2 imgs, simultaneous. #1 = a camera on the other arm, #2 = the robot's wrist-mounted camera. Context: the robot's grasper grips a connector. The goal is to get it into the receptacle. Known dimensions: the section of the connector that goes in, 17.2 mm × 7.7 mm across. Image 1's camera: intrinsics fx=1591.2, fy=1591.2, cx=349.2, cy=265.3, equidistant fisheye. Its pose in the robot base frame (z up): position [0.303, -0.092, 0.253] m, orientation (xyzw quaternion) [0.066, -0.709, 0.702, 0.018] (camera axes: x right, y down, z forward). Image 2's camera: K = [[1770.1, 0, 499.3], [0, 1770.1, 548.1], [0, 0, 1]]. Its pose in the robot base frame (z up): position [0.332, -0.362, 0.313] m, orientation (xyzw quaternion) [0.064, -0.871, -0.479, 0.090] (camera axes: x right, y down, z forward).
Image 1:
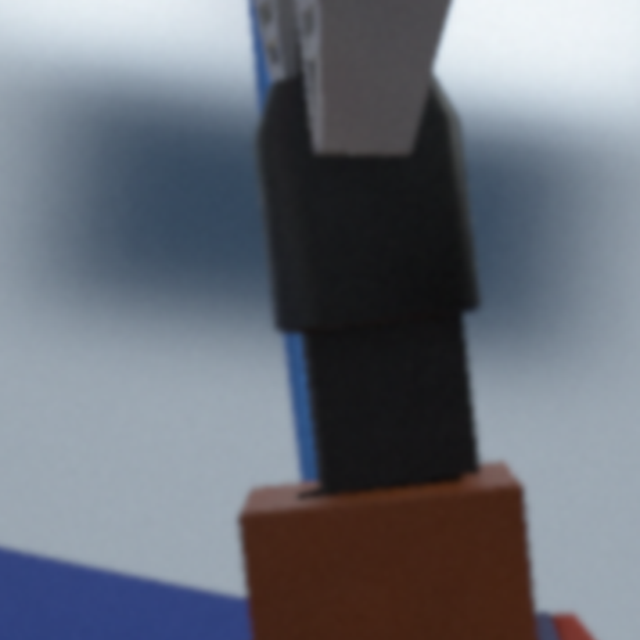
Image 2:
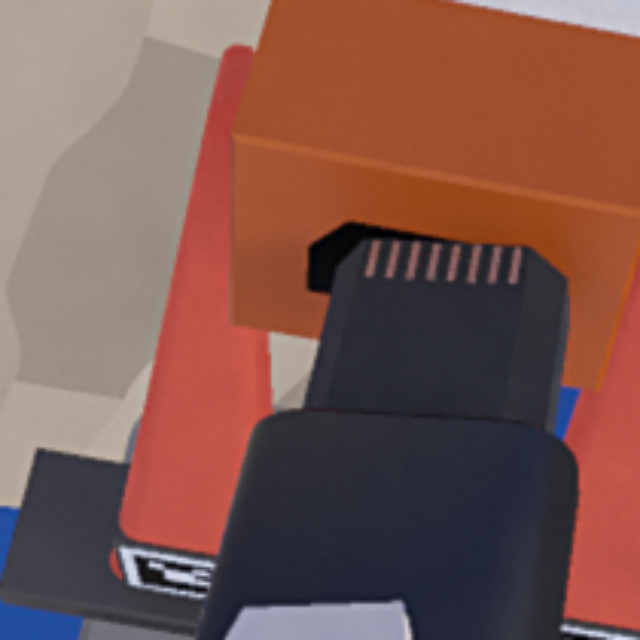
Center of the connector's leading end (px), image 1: (396, 481)
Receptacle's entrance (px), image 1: (379, 485)
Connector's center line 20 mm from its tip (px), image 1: (375, 299)
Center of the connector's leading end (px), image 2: (453, 277)
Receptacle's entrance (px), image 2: (427, 275)
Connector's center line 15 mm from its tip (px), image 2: (421, 435)
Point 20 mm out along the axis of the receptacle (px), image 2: (384, 491)
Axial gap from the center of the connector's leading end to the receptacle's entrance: 0.2 mm
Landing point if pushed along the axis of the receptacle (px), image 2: (453, 275)
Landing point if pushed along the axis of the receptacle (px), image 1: (396, 483)
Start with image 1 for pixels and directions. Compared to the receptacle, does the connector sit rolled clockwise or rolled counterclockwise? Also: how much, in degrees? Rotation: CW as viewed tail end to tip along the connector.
12° counterclockwise
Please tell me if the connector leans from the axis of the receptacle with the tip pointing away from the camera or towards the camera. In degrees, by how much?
0°
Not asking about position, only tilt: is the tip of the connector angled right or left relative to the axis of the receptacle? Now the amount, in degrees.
0°
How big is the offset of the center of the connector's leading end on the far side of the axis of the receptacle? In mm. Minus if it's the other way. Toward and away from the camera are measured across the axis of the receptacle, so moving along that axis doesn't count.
0.5
